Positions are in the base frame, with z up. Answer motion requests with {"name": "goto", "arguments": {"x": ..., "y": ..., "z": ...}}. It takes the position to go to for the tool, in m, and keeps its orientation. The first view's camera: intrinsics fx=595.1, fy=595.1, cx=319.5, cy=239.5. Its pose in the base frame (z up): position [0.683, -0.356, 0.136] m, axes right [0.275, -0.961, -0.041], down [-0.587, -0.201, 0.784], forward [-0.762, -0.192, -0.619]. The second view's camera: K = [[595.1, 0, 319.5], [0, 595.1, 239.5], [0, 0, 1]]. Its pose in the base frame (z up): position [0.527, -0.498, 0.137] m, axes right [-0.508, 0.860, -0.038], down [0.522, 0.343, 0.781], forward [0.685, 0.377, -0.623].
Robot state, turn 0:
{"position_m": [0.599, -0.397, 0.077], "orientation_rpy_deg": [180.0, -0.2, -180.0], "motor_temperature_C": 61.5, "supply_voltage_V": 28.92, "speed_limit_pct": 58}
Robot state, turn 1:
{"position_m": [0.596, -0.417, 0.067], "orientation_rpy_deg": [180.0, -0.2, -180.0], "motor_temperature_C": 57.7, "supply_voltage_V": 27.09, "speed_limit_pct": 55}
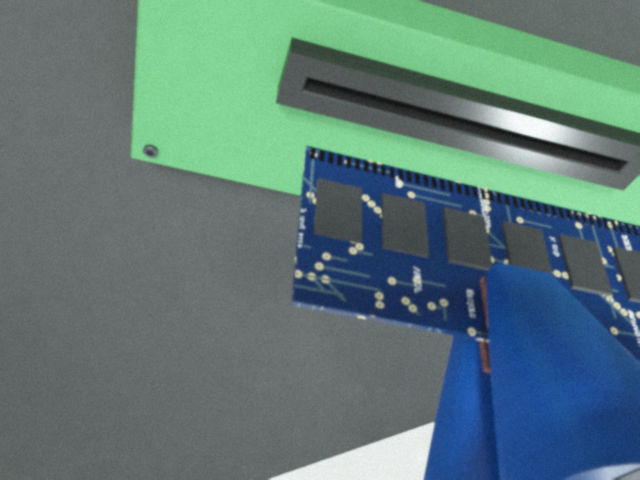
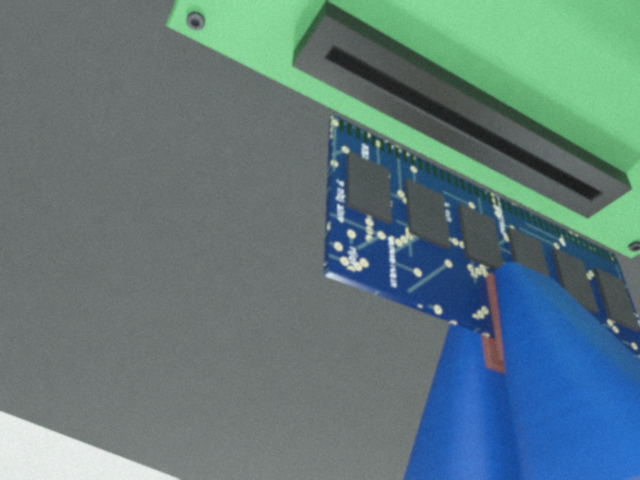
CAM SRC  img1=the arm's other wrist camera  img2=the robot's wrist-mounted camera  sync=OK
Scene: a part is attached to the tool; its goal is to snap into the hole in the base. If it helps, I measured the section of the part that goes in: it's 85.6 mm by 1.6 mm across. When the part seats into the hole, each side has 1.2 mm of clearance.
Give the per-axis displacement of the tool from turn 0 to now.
[-0.003, -0.020, -0.010]
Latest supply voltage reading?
27.09 V
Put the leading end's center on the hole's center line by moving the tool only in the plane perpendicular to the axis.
{"name": "goto", "arguments": {"x": 0.596, "y": -0.417, "z": 0.067}}
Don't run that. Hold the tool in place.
{"name": "goto", "arguments": {"x": 0.596, "y": -0.417, "z": 0.067}}
